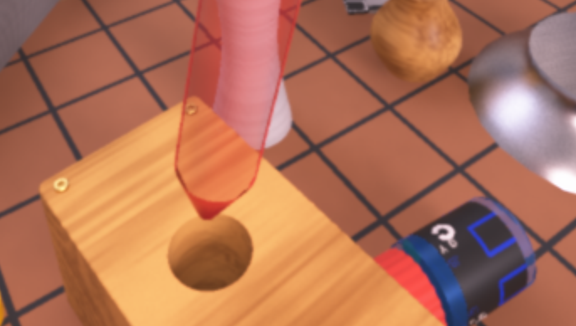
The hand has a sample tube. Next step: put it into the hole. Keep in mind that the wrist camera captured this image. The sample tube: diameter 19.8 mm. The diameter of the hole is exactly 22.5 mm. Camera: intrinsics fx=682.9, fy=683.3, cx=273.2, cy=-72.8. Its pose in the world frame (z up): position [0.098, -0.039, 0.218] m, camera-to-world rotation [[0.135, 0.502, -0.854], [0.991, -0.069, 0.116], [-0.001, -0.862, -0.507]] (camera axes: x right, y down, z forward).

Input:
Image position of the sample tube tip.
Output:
(206, 211)
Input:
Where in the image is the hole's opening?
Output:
(210, 250)
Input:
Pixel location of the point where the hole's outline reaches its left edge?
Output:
(167, 256)
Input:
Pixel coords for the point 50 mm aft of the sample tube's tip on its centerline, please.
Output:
(236, 64)
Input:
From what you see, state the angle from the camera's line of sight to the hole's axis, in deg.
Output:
35°
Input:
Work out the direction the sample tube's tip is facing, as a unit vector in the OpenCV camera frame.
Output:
[-0.18, 0.83, 0.52]
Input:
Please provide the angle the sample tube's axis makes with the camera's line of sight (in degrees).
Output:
35°
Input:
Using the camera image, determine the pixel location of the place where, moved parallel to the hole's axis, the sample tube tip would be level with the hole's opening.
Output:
(210, 253)
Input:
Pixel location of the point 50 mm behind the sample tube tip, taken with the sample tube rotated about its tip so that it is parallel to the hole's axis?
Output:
(195, 57)
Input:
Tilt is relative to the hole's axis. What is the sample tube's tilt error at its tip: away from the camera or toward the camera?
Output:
The tip is off by 3° away from the camera.
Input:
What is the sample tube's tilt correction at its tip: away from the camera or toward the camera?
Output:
The tip needs 3° toward the camera.
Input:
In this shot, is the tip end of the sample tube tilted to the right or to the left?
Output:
It's tilted to the left.
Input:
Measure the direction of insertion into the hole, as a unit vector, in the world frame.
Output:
[0.00, 0.00, -1.00]
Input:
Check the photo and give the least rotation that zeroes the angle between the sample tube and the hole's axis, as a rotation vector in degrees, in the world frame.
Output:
[10, -3, 0]
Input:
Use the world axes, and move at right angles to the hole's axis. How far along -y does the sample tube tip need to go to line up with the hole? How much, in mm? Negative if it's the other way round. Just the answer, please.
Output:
0
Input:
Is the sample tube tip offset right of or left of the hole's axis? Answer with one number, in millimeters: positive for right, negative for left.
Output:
0
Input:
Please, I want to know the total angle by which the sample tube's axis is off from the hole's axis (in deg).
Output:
10°
